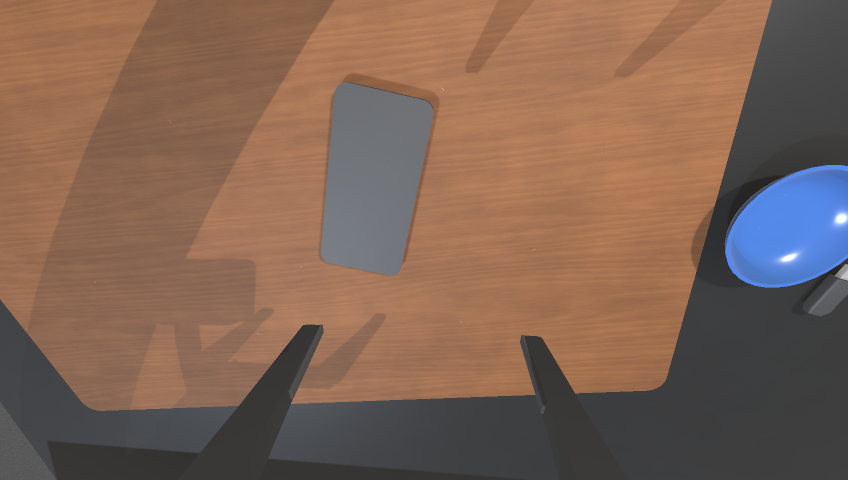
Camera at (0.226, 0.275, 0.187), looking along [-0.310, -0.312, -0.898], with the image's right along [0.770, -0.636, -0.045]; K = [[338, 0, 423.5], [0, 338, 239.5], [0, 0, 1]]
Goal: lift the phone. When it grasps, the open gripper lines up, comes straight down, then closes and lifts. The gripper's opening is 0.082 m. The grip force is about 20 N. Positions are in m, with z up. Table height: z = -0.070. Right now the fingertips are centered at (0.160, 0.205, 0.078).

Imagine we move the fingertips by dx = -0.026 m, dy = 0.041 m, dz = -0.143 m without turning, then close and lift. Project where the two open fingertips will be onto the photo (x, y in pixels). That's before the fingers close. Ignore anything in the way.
(319, 188) and (423, 192)

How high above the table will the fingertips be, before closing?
0.005 m

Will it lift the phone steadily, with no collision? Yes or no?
Yes
